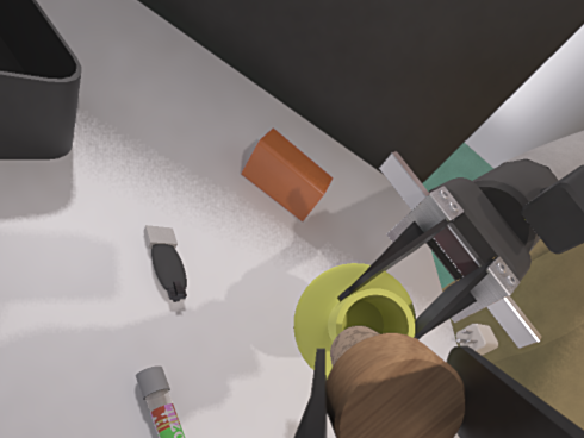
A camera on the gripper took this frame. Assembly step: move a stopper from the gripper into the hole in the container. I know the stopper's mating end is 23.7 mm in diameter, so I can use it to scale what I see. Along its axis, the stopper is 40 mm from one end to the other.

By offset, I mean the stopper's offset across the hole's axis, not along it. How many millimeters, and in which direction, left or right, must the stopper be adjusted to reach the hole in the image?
7.7 mm, right
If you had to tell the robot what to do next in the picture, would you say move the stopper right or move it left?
I'd say move it right.
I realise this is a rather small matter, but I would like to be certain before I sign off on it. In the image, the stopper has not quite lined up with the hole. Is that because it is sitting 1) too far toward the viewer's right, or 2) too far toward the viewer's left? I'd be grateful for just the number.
2
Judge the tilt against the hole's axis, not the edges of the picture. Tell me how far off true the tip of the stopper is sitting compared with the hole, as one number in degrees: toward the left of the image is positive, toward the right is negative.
8°
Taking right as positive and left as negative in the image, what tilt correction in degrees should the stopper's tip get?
8°
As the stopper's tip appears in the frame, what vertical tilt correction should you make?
Tip tilted down
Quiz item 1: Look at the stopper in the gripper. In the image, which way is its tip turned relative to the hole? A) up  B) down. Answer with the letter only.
A
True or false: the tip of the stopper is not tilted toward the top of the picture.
False
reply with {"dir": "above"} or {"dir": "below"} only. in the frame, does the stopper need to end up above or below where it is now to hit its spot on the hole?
{"dir": "above"}
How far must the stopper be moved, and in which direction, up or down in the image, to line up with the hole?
7.6 mm up
